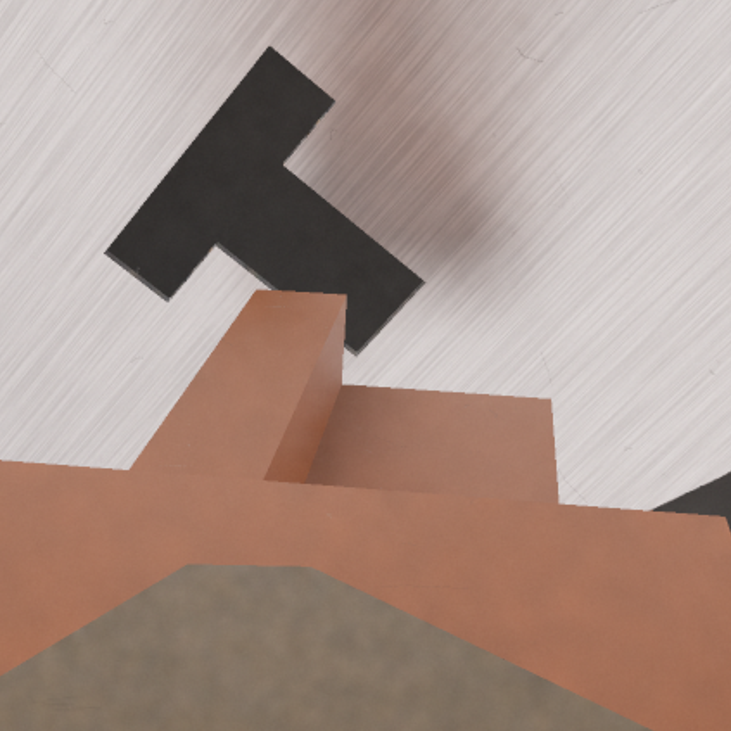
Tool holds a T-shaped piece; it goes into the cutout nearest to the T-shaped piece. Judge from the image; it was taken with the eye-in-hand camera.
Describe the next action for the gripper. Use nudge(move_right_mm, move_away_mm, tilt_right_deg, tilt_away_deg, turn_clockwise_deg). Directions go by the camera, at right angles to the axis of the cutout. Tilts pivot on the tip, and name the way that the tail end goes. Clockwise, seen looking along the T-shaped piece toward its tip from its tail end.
nudge(-17.2, -13.4, 4, 10, 38)
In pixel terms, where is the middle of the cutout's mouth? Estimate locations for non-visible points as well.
[289, 238]
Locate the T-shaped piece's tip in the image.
[396, 444]
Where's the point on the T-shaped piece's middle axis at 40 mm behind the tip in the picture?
[372, 551]
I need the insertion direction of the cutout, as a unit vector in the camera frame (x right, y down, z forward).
[0.09, -0.53, 0.84]
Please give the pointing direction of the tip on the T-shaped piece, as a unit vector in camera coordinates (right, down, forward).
[0.15, -0.37, 0.92]
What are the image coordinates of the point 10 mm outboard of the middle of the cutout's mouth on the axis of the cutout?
[284, 264]
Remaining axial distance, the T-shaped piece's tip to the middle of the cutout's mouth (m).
0.0346 m
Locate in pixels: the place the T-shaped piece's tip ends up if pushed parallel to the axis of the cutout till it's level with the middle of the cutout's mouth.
[399, 337]
